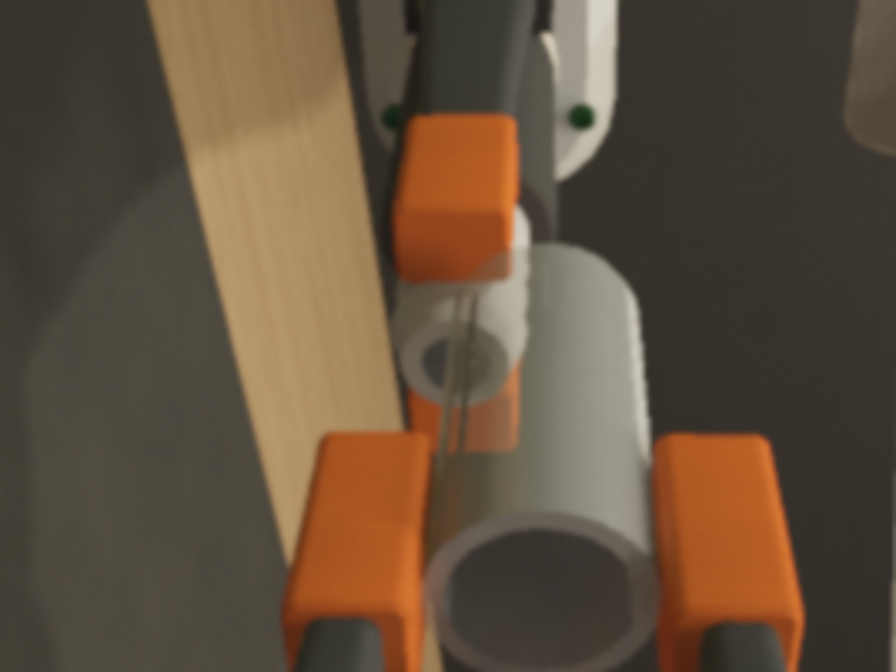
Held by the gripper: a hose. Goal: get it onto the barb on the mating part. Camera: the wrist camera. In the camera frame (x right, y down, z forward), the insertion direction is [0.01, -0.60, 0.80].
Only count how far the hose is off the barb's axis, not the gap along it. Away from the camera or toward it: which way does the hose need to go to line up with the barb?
away
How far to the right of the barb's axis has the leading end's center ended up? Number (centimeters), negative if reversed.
0.92
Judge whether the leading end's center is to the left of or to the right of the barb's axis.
right
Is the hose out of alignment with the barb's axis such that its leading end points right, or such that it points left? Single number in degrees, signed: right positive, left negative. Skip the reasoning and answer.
0
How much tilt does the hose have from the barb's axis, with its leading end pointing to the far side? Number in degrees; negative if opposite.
2
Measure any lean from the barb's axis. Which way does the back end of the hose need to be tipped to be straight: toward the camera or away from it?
The back end needs to be tipped away from the camera.
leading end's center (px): (544, 322)
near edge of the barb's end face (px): (457, 320)
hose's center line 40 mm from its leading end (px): (541, 598)
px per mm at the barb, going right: 9.2
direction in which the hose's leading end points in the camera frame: [0.01, -0.57, 0.82]
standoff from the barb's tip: 0.30 cm
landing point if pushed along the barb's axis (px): (544, 305)
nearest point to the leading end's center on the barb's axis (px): (454, 382)
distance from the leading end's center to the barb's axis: 1.25 cm
